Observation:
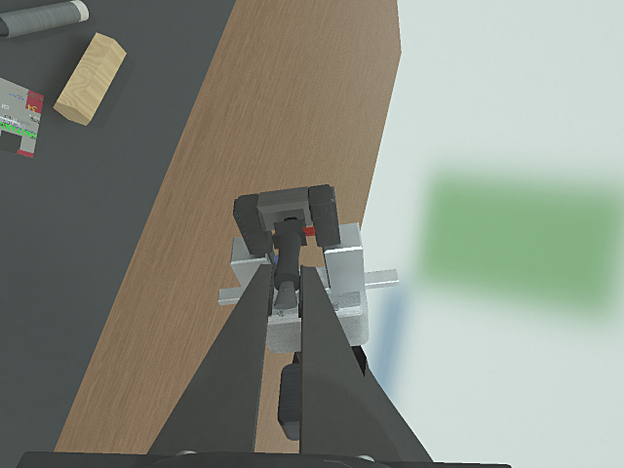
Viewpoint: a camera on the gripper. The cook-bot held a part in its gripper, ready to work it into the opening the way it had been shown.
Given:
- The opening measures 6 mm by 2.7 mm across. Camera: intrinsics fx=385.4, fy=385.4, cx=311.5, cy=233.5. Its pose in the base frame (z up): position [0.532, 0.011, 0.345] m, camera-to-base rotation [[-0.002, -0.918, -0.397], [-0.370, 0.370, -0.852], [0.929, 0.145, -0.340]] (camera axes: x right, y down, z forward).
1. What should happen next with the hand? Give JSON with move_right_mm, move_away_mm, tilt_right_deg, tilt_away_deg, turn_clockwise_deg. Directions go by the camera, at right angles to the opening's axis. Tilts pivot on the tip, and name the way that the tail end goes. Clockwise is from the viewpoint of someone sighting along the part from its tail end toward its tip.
{"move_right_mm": 0.0, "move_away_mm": 0.0, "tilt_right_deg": 0, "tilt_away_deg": 0, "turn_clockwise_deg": 0}
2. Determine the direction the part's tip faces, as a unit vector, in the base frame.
[0.22, -0.90, -0.37]
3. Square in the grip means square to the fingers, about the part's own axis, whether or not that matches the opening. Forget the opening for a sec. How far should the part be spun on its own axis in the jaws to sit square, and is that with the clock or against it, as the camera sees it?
13 degrees with the clock
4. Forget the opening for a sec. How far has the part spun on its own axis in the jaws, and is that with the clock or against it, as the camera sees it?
13 degrees against the clock
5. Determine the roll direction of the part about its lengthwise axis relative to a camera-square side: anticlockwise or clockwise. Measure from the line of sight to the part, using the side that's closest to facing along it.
Anticlockwise
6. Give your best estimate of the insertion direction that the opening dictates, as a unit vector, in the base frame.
[0.21, -0.90, -0.37]
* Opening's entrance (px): (290, 220)
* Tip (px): (290, 221)
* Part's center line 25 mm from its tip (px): (288, 255)
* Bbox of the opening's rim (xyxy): [284, 217, 297, 222]
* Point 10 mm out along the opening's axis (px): (289, 232)
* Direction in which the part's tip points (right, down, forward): [-0.01, -0.59, 0.81]
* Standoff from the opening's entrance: 0.9 mm
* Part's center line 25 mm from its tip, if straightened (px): (288, 255)
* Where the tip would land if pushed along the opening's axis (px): (290, 220)
